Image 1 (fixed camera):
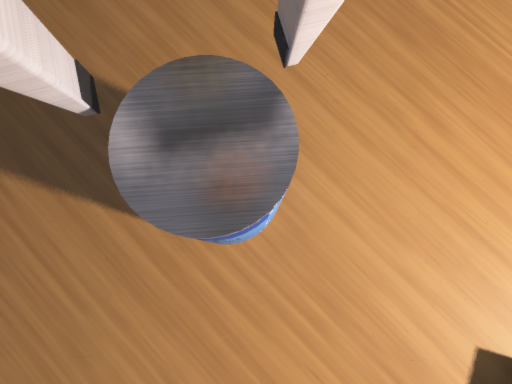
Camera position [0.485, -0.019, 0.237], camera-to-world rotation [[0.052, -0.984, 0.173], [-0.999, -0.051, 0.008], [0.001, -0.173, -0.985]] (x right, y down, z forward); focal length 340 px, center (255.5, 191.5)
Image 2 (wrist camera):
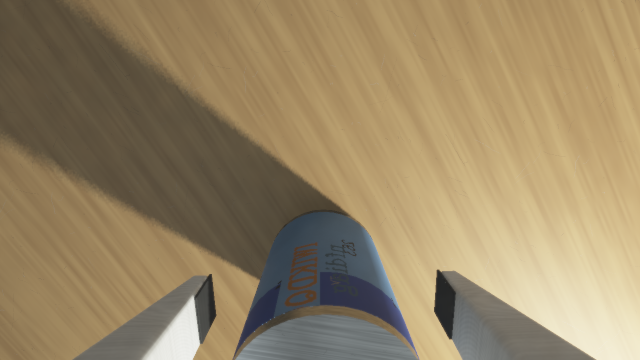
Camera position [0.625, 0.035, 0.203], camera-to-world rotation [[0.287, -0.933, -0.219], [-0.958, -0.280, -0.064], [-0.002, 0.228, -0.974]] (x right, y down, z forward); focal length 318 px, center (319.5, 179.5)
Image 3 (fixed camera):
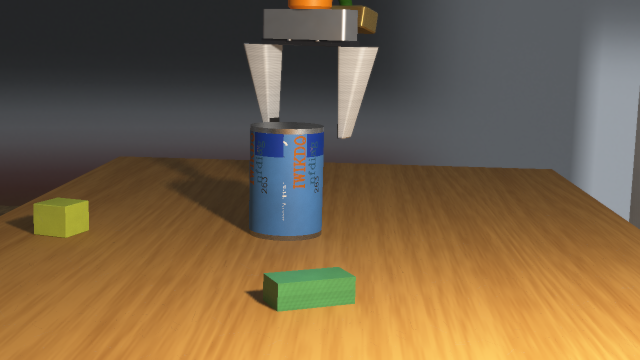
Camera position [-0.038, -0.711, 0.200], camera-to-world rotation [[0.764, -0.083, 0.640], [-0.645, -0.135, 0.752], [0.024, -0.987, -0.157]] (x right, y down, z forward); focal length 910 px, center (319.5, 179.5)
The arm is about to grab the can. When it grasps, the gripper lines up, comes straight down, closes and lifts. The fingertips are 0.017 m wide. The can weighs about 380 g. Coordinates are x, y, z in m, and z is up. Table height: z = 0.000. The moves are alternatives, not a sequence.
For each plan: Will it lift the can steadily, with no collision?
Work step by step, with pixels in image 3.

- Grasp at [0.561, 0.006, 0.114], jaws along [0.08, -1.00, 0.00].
Open fingertips: [285, 116] and [341, 123]
Their height above the table: 0.114 m
Way in: clear.
Between the pads: nothing. They close 0.004 m short of it.
Answer: No.

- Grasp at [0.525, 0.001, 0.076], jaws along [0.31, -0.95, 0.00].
Open fingertips: [253, 155] and [321, 163]
Their height above the table: 0.076 m
Way in: clear.
The fingers overlap it by 0.034 m from their tips.
Width at the pads: 0.073 m
Once gripped, the pads press on it head-on.
Weight: about 380 g
Center of mass: [286, 179], 0.002 m horizontally from the middle of where it's gripped
The pads can hold that.
Answer: Yes.

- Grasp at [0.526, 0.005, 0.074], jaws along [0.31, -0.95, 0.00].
Open fingertips: [253, 156] and [320, 164]
Their height above the table: 0.074 m
Way in: clear.
The fingers overlap it by 0.036 m from their tips.
Width at the pads: 0.073 m
Once gripped, the pads press on it head-on.
Weight: about 380 g
Center of mass: [286, 179], 0.001 m horizontally from the middle of where it's gripped
The pads can hold that.
Answer: Yes.

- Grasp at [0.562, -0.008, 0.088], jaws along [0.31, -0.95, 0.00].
Open fingertips: [287, 142] and [356, 149]
Their height above the table: 0.088 m
Way in: a finger hits the can at [287, 122].
Answer: No.

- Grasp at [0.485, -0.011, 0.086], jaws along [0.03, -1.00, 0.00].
Open fingertips: [237, 149] and [290, 158]
Their height above the table: 0.086 m
Way in: clear.
The fingers overlap it by 0.024 m from their tips.
They meet a corner or a slope.
That's too steep for friction to hold.
Answer: No.
